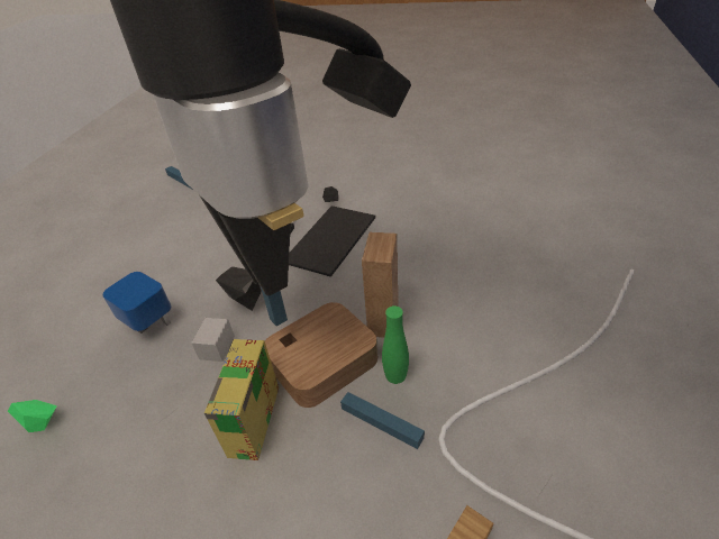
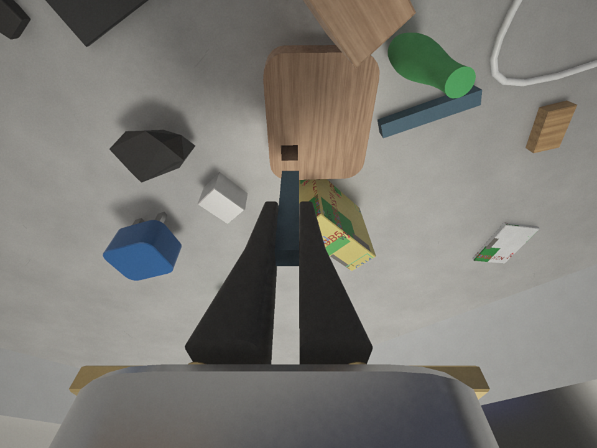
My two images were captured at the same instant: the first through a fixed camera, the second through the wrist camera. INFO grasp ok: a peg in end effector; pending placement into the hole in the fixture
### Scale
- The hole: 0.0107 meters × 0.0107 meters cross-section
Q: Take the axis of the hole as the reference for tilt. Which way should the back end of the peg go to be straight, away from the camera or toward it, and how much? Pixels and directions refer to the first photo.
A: Toward the camera, 3 degrees.

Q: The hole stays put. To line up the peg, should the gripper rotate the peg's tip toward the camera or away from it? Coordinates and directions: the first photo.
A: Rotate the tip 3° away from the camera.

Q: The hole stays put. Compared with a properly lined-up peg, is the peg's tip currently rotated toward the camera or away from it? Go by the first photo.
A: The tip is rotated 3° toward the camera.

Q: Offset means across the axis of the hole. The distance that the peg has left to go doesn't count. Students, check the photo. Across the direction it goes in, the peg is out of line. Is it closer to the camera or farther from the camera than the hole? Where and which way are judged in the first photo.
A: Closer

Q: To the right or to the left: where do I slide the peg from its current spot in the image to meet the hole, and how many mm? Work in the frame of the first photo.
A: To the right, 3 mm

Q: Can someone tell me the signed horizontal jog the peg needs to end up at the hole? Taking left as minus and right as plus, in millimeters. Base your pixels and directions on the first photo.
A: +3 mm
